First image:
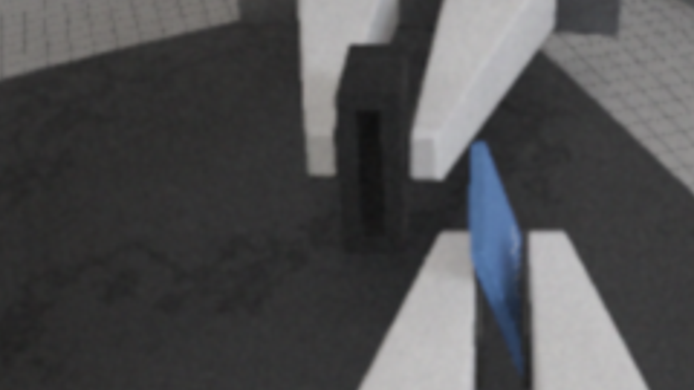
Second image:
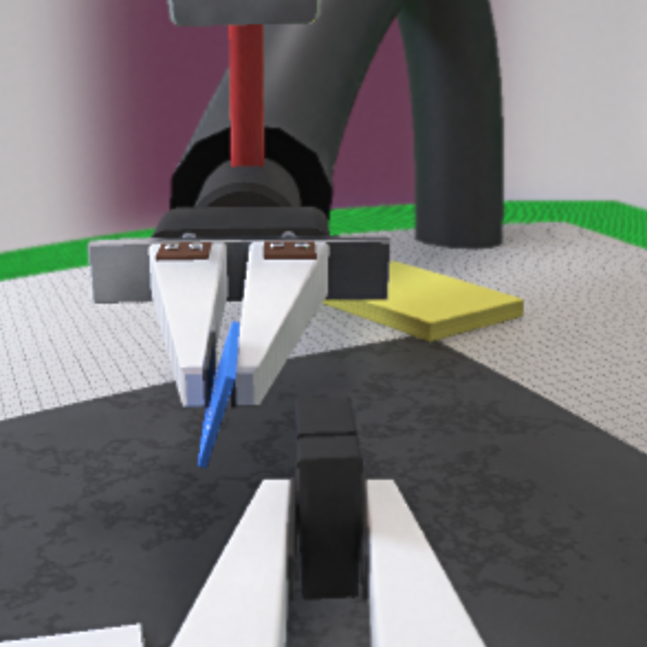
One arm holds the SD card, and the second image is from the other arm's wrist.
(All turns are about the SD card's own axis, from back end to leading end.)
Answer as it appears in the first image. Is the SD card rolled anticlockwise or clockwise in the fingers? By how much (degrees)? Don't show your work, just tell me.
anticlockwise, 18°
